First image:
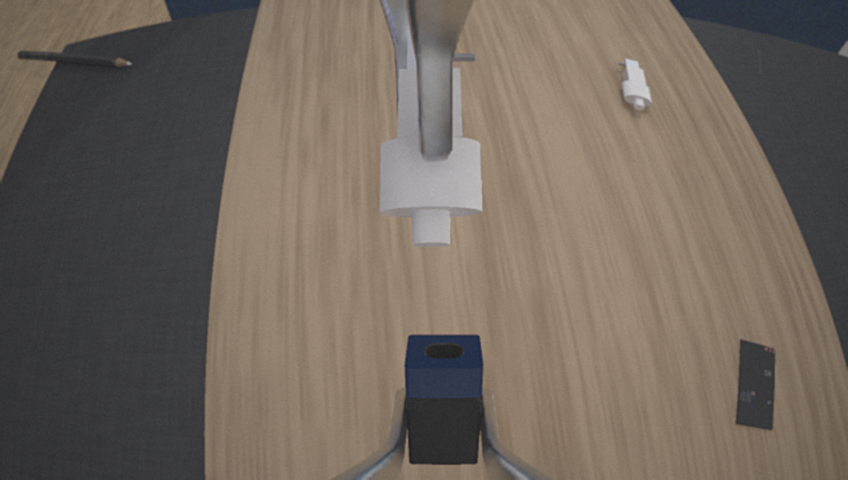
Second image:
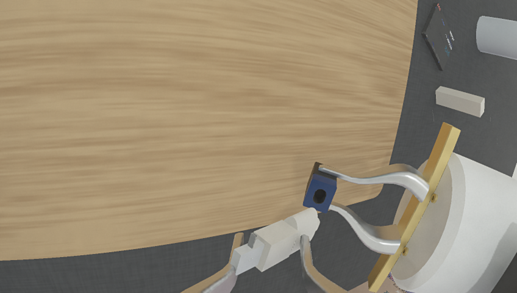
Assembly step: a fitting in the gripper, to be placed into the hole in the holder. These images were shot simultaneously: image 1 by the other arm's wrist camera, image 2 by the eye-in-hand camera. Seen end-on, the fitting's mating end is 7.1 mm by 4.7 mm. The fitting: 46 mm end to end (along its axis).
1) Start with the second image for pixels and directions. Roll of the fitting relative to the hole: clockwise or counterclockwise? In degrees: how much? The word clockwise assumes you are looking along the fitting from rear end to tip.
0 deg

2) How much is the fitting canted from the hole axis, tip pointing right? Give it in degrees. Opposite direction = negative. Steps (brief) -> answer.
Tip at [314, 223]
30 mm back along its center line: [267, 247]
If it were straight, that would be at [307, 267]
The difference has a component of 43.0 px left
At about 2.95 px/mm, that's 43.0 / 2.95 = 14.6 mm
Its rear end leans asin(14.6 / 30) = 29° that way, so its tip points right
Answer: 29

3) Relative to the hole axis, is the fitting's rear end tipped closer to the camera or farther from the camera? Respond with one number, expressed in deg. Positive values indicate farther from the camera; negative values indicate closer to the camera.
-7

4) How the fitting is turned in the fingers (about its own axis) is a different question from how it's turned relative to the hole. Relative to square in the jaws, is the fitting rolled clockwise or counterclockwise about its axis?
Clockwise

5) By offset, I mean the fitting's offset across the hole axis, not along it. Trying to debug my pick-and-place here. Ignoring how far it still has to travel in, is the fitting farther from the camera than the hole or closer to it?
Farther

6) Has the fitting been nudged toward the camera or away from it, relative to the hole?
Away from it
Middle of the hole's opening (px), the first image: [444, 350]
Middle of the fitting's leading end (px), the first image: [431, 244]
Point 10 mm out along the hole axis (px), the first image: [444, 307]
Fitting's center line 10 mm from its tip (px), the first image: [430, 193]
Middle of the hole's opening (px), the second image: [319, 196]
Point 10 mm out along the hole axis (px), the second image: [318, 205]
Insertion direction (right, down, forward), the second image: [0.24, -0.26, 0.94]
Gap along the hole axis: 22.8 mm
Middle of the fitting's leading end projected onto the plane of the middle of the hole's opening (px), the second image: [317, 200]
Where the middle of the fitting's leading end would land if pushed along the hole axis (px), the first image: [432, 349]
